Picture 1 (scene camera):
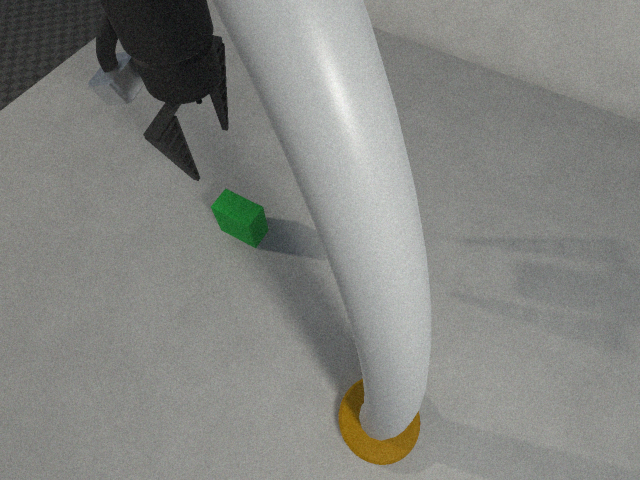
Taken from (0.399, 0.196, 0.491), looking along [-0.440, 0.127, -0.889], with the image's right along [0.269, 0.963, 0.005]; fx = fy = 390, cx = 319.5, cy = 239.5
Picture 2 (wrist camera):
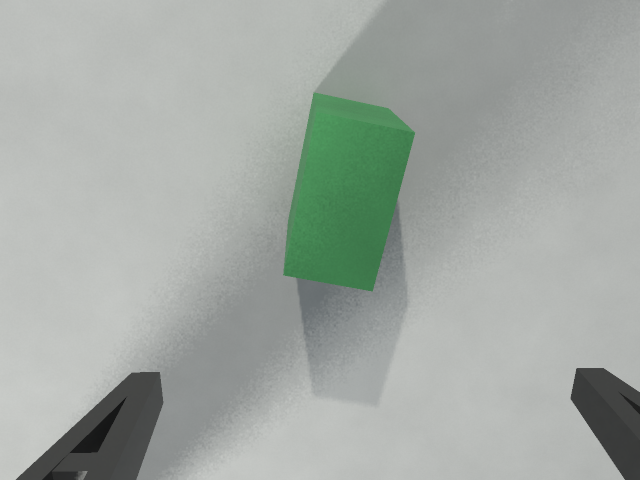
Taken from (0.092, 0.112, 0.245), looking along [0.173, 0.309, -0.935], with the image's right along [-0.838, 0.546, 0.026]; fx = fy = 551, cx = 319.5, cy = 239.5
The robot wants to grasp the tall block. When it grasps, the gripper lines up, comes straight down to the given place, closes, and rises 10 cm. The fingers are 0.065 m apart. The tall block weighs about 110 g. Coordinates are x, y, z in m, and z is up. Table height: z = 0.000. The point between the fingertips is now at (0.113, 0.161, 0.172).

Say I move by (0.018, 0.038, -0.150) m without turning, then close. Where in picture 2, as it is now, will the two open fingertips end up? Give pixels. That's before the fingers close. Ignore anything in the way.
(267, 259) and (416, 259)

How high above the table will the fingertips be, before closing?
0.022 m

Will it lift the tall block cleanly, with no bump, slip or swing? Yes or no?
No
